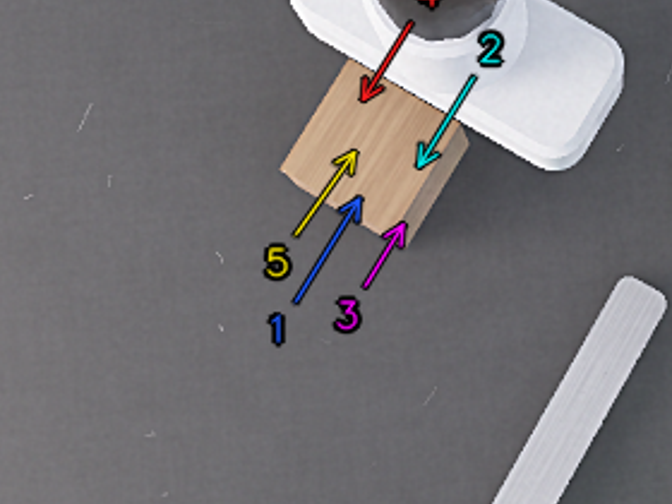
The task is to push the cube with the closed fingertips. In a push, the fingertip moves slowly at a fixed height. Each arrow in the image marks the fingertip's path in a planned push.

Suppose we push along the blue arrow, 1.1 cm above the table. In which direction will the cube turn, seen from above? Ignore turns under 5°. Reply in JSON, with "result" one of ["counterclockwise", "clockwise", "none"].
{"result": "none"}
